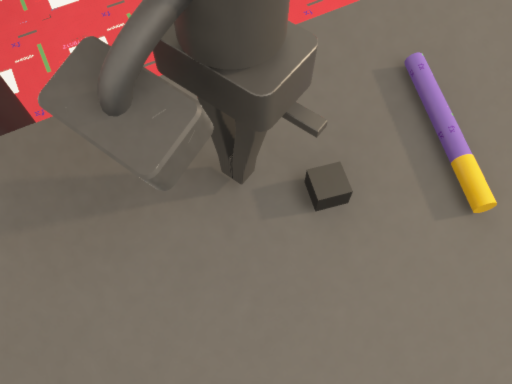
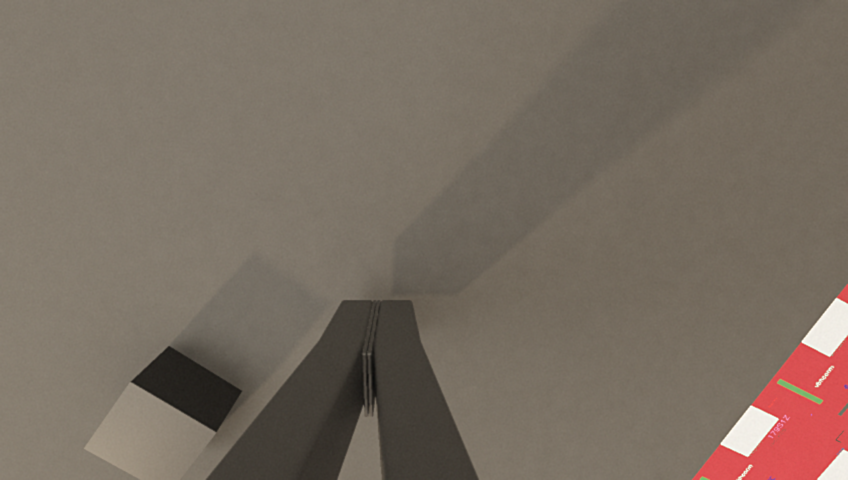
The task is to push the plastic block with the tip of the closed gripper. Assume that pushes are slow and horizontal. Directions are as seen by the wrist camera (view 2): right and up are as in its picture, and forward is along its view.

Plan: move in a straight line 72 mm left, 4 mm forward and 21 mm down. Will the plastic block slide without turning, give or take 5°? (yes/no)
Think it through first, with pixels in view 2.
The push goes from (377, 326) to (122, 399).
In view 2, it goes mostly left.
The center of mass is at (168, 417).
The push's line passes above the center of mass.
Pushing left, above the center of mass, turns it counterclockwise.
Answer: no
